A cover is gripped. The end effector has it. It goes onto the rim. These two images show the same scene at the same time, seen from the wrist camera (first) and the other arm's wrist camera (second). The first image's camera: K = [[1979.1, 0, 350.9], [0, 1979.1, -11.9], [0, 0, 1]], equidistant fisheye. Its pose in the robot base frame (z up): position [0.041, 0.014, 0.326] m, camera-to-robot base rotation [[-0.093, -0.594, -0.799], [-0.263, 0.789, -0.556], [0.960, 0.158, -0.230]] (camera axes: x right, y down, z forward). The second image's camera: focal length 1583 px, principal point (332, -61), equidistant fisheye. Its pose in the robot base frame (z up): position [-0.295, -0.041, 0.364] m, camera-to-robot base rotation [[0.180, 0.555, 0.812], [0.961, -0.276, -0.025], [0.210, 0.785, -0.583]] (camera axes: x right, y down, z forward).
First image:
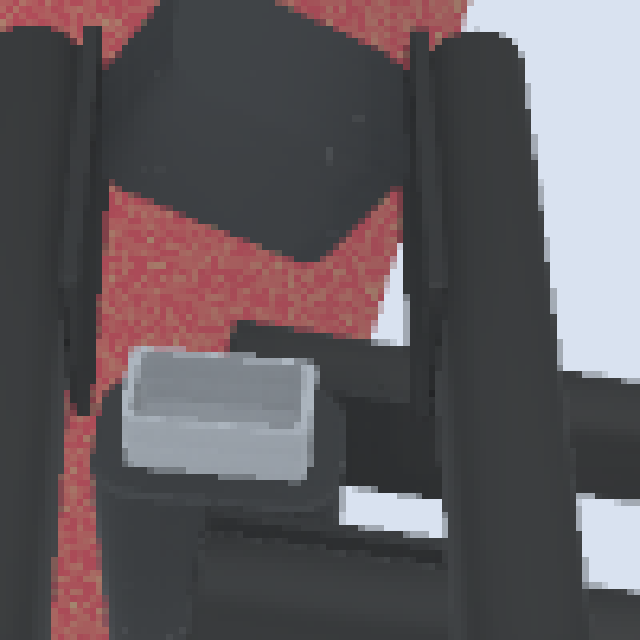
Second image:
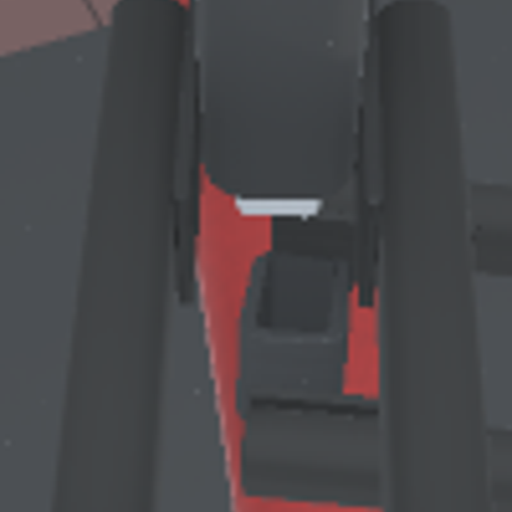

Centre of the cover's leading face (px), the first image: (212, 166)
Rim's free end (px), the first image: (218, 389)
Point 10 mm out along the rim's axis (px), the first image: (218, 326)
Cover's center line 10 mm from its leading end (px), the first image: (275, 99)
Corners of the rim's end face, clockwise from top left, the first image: (131, 345), (317, 361), (309, 435), (118, 417)
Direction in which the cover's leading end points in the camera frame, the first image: [-0.56, 0.61, 0.56]
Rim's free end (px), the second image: (279, 145)
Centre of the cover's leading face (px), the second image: (297, 293)
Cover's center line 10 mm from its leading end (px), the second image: (294, 356)
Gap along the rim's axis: 35.3 mm
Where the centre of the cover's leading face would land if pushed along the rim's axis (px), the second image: (304, 146)
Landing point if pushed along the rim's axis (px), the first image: (215, 412)
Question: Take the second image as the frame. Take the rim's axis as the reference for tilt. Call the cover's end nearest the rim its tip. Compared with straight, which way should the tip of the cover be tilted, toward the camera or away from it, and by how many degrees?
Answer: Toward the camera, 31°
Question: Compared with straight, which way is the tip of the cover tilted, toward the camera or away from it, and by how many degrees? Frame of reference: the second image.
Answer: Away from the camera, 31°
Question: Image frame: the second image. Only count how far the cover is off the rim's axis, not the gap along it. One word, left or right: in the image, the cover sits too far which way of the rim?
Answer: right
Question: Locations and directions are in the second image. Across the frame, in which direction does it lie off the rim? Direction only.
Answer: right
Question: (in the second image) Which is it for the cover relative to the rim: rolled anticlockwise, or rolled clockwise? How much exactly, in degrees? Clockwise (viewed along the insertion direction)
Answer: 5° anticlockwise
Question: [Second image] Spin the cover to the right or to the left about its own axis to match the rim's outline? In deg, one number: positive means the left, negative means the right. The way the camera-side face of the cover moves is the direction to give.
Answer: -5
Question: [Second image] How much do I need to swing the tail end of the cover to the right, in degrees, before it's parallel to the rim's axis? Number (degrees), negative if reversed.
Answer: +1
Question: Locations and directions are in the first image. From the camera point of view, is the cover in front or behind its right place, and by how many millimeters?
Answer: In front, 2.9 mm
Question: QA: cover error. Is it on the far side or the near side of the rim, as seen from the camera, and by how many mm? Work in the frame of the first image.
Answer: Near side, 2.9 mm
